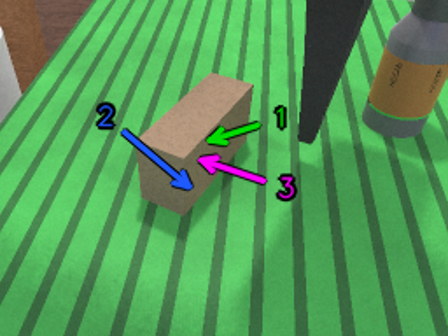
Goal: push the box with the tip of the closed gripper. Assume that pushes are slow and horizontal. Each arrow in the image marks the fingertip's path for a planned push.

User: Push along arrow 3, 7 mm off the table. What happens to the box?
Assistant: It slides along with almost no turn.
